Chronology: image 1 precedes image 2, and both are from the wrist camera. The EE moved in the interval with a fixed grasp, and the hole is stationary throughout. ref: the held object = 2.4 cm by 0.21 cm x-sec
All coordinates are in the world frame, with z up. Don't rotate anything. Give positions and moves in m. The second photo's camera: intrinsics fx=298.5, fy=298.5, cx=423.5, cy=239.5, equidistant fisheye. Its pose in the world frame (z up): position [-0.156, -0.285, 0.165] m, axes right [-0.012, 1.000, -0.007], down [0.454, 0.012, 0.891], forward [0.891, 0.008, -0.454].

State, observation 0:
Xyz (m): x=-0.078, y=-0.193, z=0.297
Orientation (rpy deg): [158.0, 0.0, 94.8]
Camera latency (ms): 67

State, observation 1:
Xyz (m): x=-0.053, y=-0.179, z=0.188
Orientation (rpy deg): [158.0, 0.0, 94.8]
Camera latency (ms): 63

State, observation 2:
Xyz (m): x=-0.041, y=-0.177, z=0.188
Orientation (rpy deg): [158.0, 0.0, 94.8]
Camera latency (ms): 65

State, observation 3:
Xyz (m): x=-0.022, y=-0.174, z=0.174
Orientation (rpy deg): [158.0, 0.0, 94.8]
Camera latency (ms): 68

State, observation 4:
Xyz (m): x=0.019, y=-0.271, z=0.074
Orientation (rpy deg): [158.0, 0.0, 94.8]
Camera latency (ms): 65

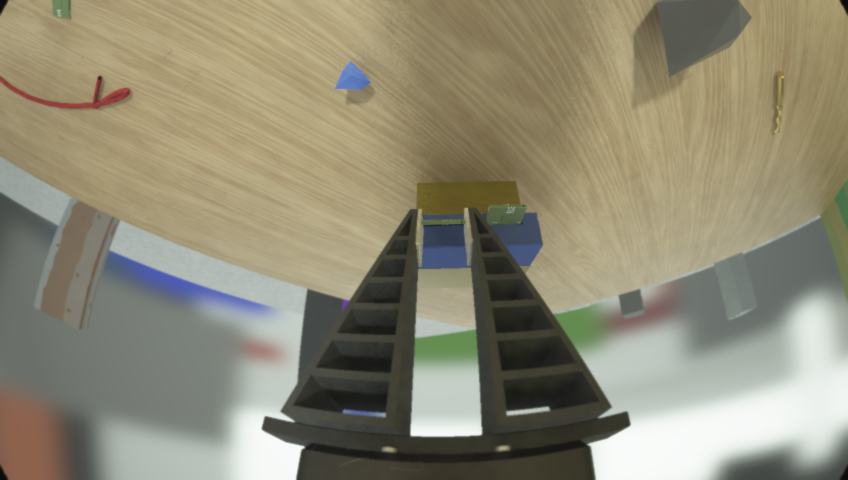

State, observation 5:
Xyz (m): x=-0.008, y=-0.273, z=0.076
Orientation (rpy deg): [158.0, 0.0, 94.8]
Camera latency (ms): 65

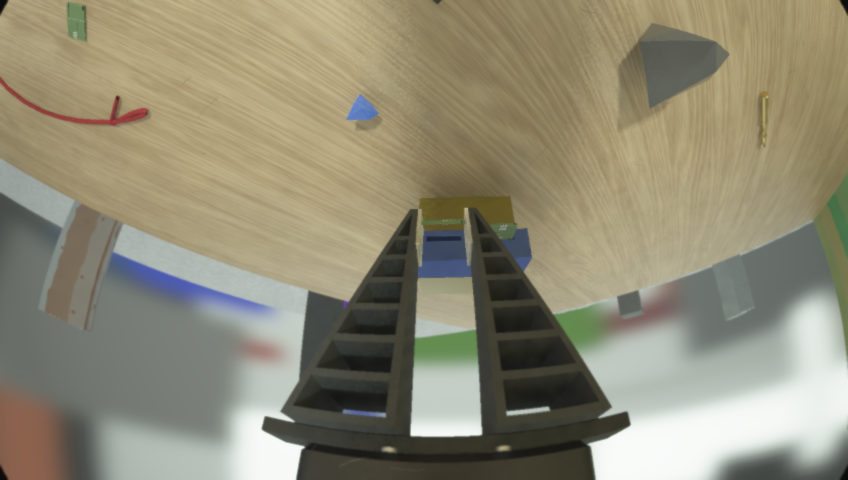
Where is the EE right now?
x=-0.008, y=-0.273, z=0.076
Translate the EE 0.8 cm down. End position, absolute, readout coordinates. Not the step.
x=-0.008, y=-0.273, z=0.068
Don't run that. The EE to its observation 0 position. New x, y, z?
x=-0.078, y=-0.193, z=0.297
